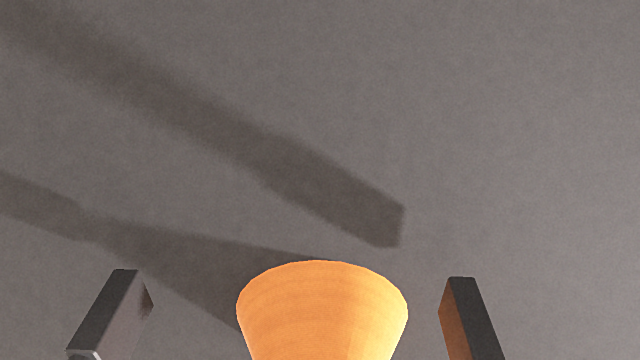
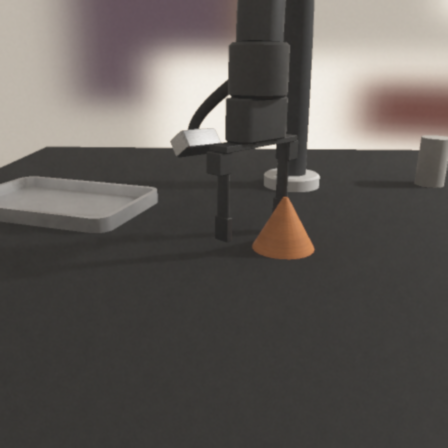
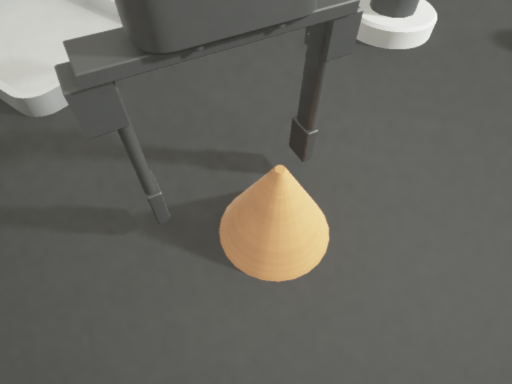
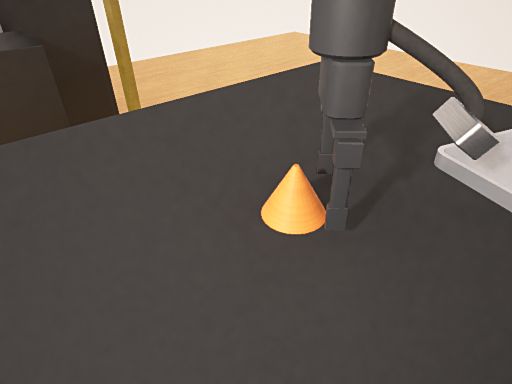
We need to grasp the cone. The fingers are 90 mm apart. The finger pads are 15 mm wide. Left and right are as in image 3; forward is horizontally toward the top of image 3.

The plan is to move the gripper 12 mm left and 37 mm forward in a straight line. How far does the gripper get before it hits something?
All the way
